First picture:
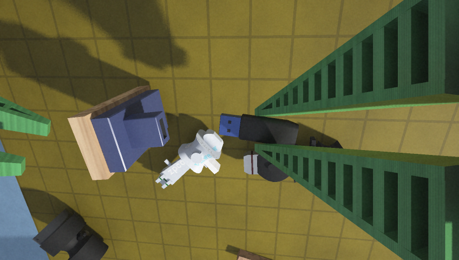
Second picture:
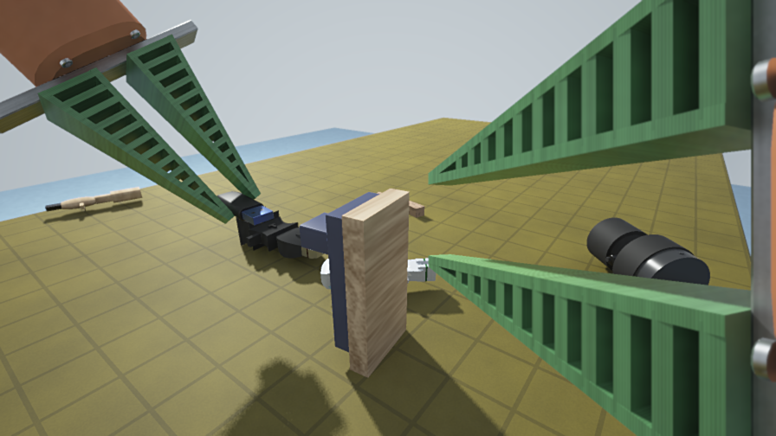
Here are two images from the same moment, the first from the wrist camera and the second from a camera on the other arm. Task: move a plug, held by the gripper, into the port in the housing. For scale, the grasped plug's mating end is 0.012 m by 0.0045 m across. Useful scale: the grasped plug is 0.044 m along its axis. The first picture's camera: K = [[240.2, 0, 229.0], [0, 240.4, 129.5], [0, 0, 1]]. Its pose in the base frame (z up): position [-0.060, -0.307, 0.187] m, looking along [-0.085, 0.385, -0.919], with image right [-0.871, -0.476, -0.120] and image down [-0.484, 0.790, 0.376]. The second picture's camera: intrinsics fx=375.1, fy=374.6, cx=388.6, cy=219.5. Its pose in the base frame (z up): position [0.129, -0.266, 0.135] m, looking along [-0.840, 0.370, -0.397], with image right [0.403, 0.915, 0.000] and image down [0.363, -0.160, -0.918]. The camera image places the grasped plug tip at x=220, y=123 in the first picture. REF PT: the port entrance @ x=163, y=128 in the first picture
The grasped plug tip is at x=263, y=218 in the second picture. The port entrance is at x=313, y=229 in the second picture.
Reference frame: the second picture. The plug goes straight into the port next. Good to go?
Not yet. Swing the plug's back end 8 deg down in the image and 11 deg closer to the camera, pivoting on its tip. Move the plug 1.1 mm up in the image and 1.7 mm closer to the camera. Then guide it straight in.
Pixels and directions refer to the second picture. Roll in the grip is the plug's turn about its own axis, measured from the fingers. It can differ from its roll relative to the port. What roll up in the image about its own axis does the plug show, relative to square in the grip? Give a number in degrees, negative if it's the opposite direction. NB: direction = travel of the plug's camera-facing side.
21
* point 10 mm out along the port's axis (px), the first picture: x=179, y=127
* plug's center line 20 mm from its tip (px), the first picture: x=254, y=128
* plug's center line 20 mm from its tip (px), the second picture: x=245, y=208
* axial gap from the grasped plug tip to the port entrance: 34.5 mm
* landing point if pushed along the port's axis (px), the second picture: x=314, y=231
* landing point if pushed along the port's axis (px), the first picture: x=164, y=128
